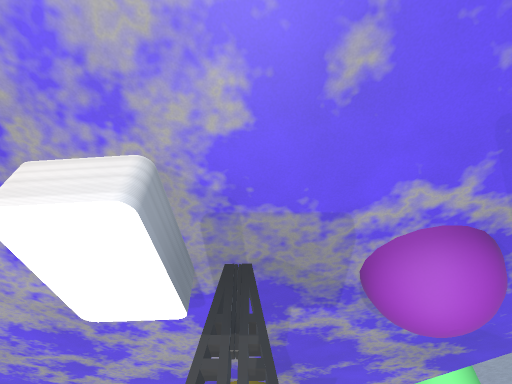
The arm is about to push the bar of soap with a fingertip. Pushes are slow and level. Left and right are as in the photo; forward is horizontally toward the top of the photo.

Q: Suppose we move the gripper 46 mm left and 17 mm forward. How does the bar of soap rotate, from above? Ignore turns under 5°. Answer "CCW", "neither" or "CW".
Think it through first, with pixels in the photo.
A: The push goes from [238, 269] to [132, 247].
In the photo, it goes mostly left.
The center of mass is at [113, 251]. Projected to the push's height, it's at [115, 245].
The push's line passes through the center of mass.
Pushing left, through the center of mass, slides it with almost no turn.
Answer: neither
